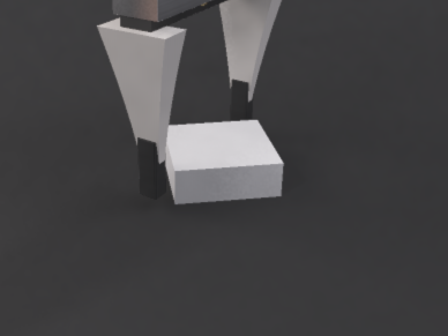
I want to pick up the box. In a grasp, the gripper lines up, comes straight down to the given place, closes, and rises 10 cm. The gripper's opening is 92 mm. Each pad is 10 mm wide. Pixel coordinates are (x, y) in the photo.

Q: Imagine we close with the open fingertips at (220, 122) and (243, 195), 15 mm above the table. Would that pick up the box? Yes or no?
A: Yes
